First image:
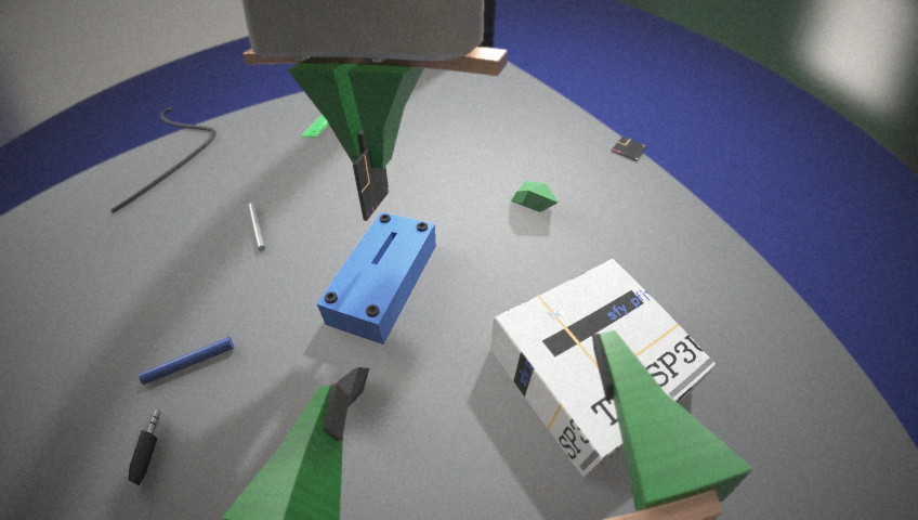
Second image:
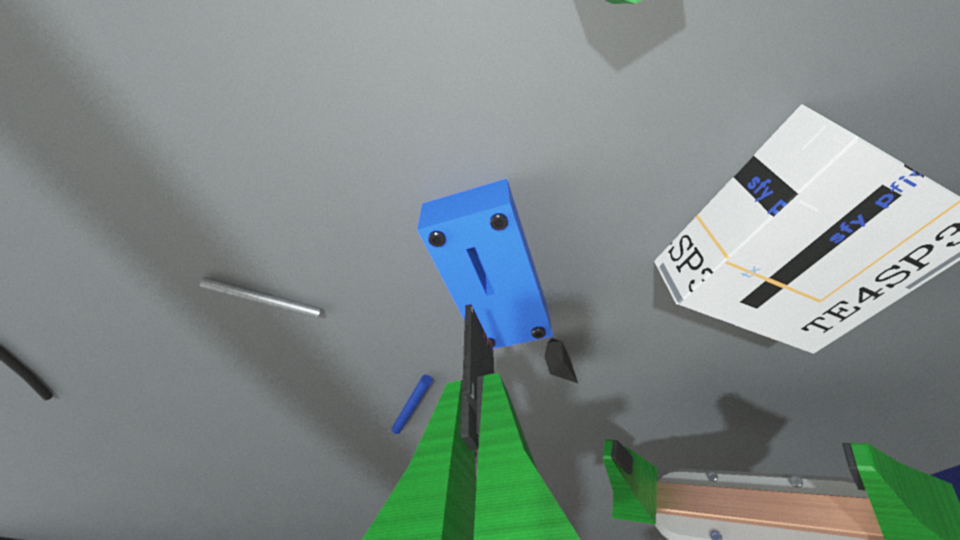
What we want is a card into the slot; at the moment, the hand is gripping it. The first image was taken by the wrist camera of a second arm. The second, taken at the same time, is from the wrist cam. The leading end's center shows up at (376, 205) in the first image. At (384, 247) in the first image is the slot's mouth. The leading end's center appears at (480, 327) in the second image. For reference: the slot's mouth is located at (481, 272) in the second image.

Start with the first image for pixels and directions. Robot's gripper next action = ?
It's lined up and straight, so push it straight in.
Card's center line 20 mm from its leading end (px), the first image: (371, 172)
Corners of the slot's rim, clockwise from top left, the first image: (391, 231), (397, 233), (377, 264), (370, 263)
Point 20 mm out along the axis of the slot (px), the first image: (379, 219)
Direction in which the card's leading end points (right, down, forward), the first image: [0.00, 0.69, 0.72]
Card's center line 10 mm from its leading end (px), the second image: (480, 351)
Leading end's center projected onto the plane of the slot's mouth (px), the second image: (479, 272)
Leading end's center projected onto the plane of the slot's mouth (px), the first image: (383, 247)
